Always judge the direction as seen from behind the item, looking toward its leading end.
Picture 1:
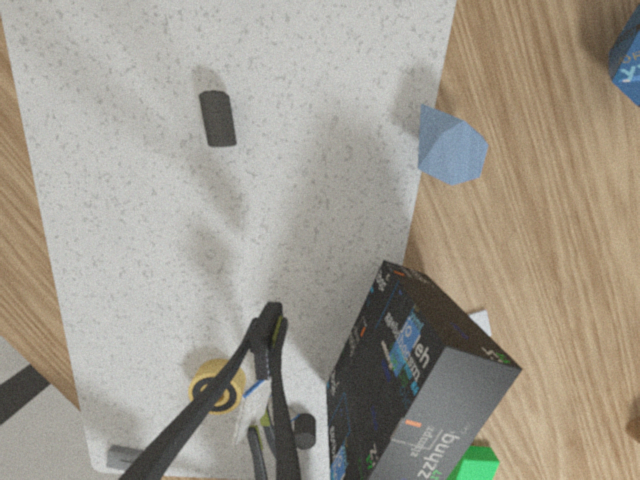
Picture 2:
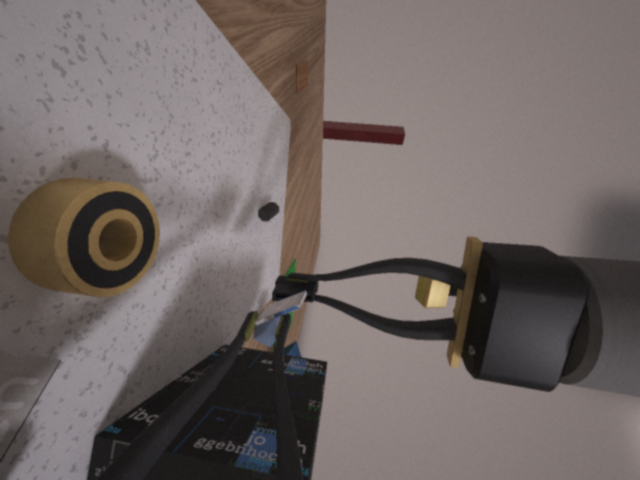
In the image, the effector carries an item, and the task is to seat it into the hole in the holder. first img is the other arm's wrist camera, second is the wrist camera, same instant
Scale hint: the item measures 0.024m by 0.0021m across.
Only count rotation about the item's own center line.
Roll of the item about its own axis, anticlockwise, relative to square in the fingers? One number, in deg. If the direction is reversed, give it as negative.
23
